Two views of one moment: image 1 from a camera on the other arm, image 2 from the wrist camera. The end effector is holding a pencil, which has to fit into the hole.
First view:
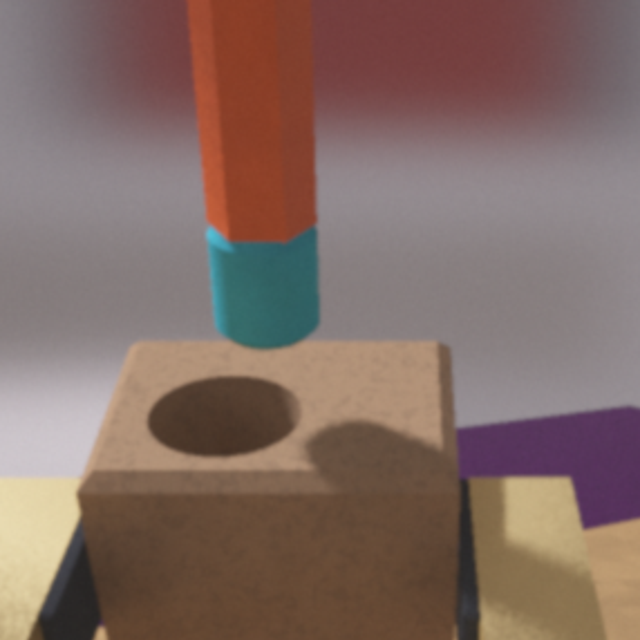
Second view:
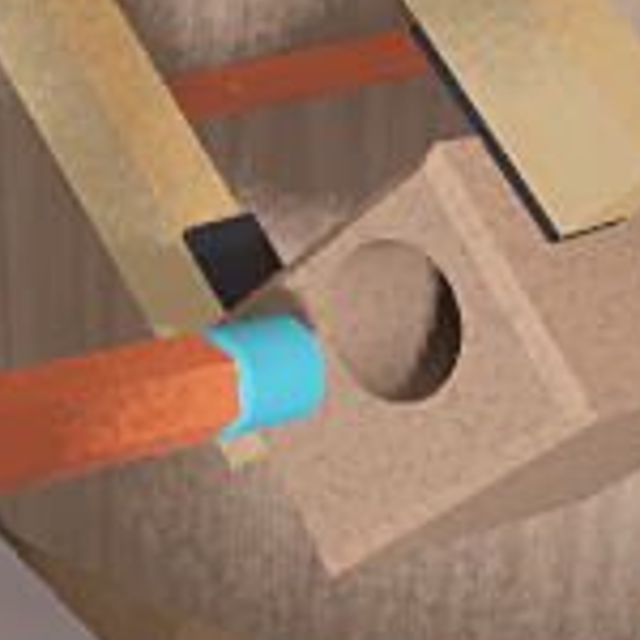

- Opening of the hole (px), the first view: (225, 414)
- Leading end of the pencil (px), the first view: (268, 329)
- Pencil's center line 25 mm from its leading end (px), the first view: (252, 63)
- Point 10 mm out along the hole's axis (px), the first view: (215, 326)
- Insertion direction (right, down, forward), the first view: [0.00, 0.79, 0.62]
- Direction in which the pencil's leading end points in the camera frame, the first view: [-0.02, 0.79, 0.61]
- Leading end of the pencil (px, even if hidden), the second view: (290, 365)
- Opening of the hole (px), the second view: (391, 321)
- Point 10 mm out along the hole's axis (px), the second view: (317, 336)
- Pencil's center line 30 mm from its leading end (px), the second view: (41, 424)
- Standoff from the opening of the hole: 9.4 mm
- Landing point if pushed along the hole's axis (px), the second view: (359, 350)
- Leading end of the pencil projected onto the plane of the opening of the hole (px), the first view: (274, 412)
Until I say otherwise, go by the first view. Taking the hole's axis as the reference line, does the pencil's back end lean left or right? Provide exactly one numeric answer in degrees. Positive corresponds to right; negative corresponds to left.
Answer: 1
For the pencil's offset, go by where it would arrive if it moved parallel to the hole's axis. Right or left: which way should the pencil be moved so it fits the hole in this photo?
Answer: left
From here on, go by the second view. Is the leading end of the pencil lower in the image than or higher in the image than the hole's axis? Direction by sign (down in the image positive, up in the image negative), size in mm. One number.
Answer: 2.0
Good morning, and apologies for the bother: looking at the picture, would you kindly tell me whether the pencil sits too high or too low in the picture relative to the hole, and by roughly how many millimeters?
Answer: Too low, by 2.0 mm
